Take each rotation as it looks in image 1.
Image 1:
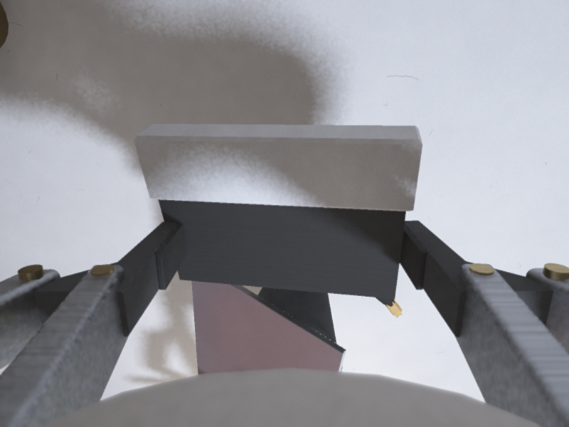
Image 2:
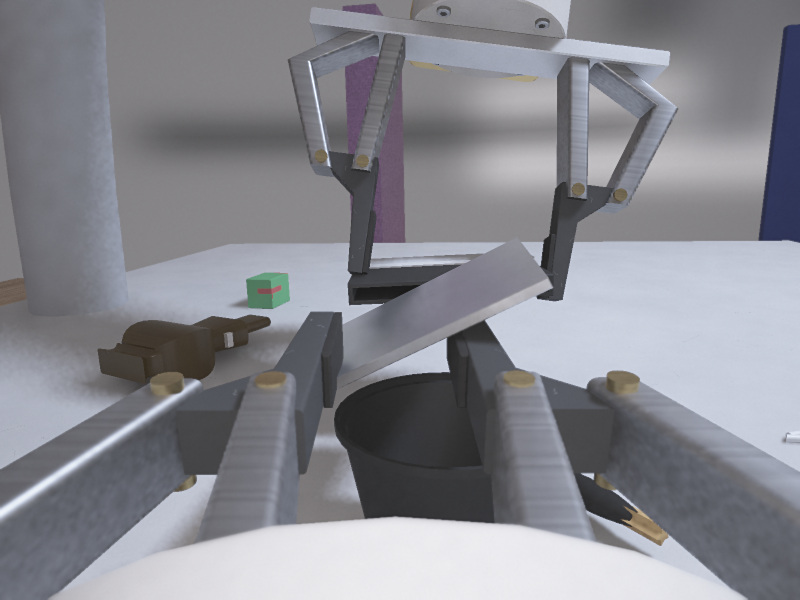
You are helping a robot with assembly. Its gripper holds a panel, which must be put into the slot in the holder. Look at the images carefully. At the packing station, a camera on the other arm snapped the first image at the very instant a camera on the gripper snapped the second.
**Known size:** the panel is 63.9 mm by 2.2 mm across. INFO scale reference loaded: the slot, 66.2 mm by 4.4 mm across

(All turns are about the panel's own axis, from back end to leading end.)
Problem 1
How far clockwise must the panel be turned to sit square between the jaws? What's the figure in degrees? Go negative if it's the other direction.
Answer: -28
